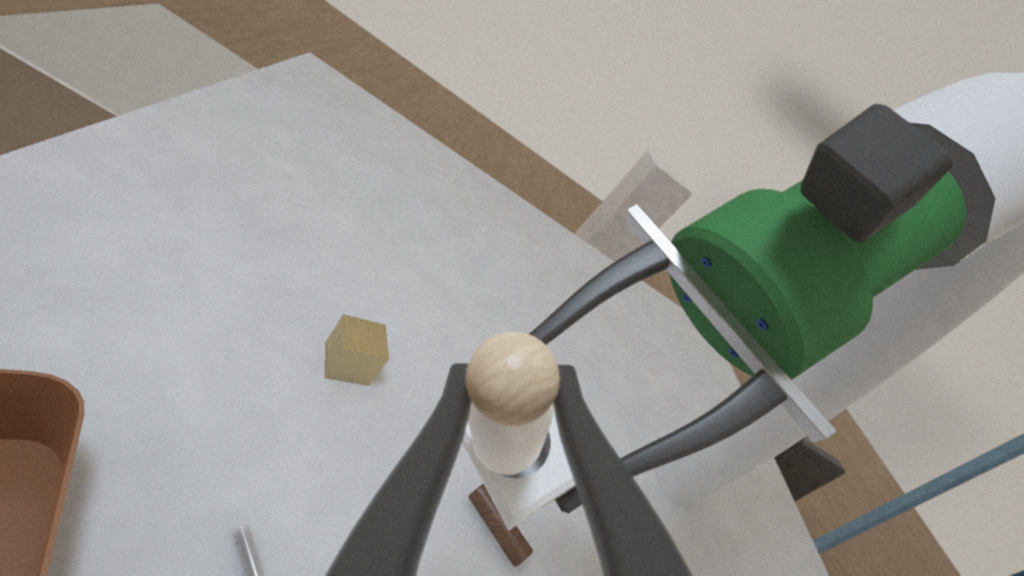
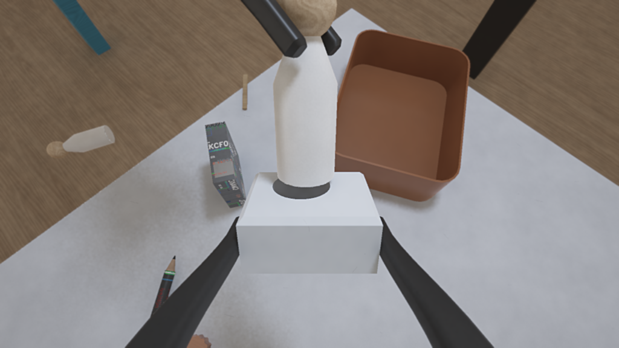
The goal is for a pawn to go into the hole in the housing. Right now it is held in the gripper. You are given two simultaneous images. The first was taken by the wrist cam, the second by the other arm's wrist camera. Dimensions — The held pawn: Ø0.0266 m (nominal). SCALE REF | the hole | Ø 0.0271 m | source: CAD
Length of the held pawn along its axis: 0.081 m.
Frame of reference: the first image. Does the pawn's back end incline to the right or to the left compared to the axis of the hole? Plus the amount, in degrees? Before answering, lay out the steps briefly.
Leading end at (507, 437)
50 mm back along its center line: (510, 400)
If it were straight, that would be at (510, 400)
The difference has a component of 0.2 px to the right
At about 3.43 px/mm, that's 0.2 / 3.43 = 0.1 mm
Its back end leans asin(0.1 / 50) = 0° that way
Answer: 0°

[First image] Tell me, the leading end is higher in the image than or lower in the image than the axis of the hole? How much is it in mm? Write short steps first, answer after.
Leading end at (507, 437), hole at (516, 441)
Gap along the axis ≈ 4.1 mm
Pushed straight in, it lands at (507, 440)
Its miss has a component of 1.0 px toward the top of the picture
Scale that way ≈ 2.65 px/mm
Offset = 1.0 / 2.65 = 0.4 mm
Answer: higher, 0.4 mm

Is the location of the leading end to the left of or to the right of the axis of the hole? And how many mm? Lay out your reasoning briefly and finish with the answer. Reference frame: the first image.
Leading end at (507, 437), hole at (516, 441)
Gap along the axis ≈ 4.1 mm
Pushed straight in, it lands at (507, 440)
Its miss has a component of 8.7 px to the left
Scale that way ≈ 2.59 px/mm
Offset = 8.7 / 2.59 = 3.4 mm
Answer: left, 3.4 mm

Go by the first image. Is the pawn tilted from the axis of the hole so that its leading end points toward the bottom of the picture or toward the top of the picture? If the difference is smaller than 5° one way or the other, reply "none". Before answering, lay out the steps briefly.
Leading end at (507, 437)
50 mm back along its center line: (510, 400)
If it were straight, that would be at (510, 400)
The difference has a component of 0.0 px toward the top of the picture
At about 3.38 px/mm, that's 0.0 / 3.38 = 0.0 mm
Its back end leans asin(0.0 / 50) = 0° that way
Answer: none
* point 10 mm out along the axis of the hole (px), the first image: (516, 435)
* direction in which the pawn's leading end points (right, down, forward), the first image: [-0.03, 0.48, 0.88]
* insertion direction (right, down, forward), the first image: [-0.03, 0.48, 0.88]
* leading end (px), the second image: (305, 174)
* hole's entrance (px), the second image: (301, 185)
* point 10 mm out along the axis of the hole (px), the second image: (301, 165)
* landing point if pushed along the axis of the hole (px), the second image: (305, 182)

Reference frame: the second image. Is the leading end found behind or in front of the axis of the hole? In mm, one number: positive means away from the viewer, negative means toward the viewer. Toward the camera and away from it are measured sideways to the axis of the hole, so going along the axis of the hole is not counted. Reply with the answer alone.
2.7

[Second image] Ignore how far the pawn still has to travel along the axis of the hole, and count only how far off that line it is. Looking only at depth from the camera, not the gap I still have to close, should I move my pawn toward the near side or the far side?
Toward the near side.
